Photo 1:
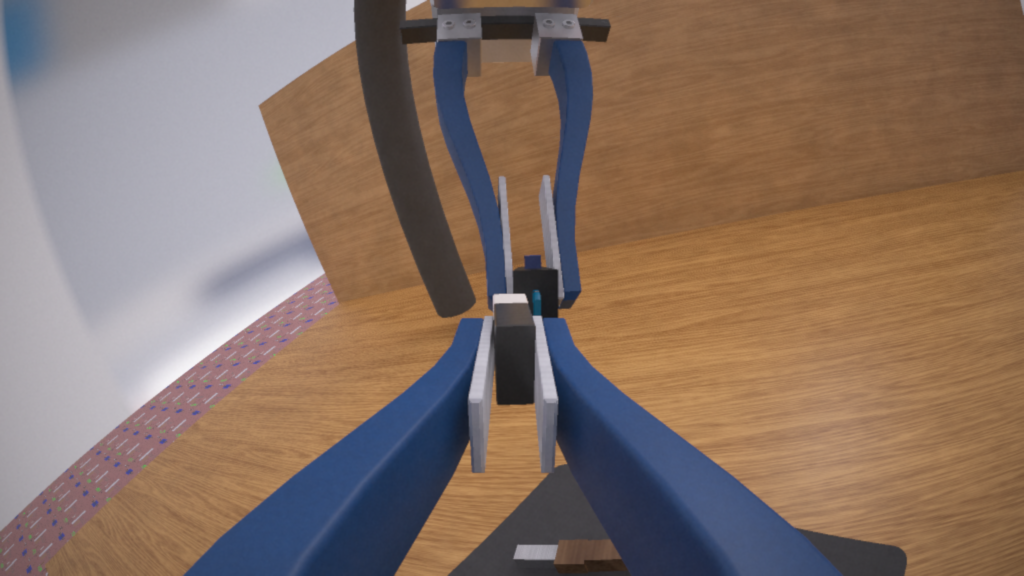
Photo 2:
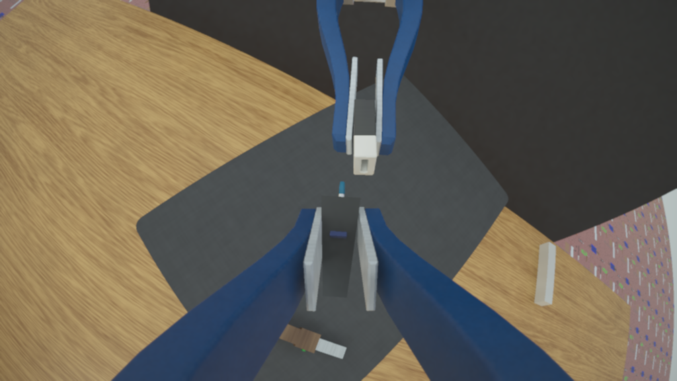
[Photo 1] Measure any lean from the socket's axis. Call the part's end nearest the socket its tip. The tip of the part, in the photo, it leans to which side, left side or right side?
left
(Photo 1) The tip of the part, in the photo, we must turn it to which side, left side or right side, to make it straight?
right
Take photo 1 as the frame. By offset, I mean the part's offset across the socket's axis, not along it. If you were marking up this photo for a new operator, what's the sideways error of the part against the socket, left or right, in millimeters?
Right, 7.7 mm
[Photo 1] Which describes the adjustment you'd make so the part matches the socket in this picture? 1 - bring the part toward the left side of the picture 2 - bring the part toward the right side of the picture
1
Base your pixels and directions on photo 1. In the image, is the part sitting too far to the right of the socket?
Yes
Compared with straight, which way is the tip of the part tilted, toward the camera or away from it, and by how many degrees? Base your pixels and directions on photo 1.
Toward the camera, 2°
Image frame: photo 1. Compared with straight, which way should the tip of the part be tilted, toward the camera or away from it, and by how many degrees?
Away from the camera, 2°
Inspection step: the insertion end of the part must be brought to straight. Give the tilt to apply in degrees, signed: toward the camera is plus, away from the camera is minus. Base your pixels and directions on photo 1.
-2°
